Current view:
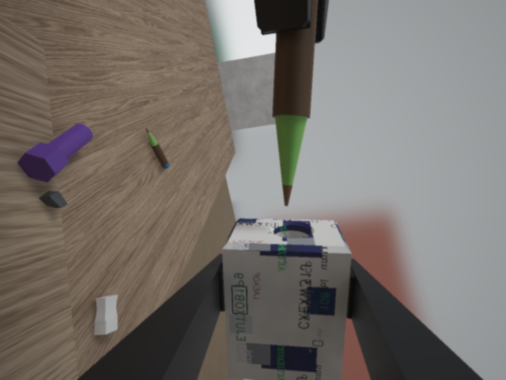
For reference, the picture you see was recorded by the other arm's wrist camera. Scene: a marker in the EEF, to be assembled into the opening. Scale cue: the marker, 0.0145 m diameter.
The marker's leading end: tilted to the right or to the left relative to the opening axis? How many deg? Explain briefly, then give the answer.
Leading end at (286, 205)
50 mm back along its center line: (293, 74)
If it were straight, that would be at (288, 71)
The difference has a component of 5.2 px to the right
At about 2.76 px/mm, that's 5.2 / 2.76 = 1.9 mm
Its back end leans asin(1.9 / 50) = 2° that way, so its leading end points to the left
So: left, 2°
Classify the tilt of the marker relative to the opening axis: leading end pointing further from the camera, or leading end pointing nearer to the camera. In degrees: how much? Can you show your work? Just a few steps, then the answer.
If it were straight, the marker would be seen about 72° from end-on
It's seen about 78° from end-on
Its back end leans 78 - 72 = 6° further from the camera, so its leading end points nearer to the camera
So: nearer, 6°
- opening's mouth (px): (292, 229)
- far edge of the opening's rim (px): (292, 222)
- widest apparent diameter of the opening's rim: 38 px
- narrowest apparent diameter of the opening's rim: 15 px
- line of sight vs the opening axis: 68°
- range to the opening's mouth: 11.4 cm
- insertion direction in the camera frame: [0.01, 0.97, 0.25]
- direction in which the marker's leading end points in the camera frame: [-0.04, 0.99, 0.15]
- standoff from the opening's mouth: 10.4 mm
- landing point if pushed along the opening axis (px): (285, 230)
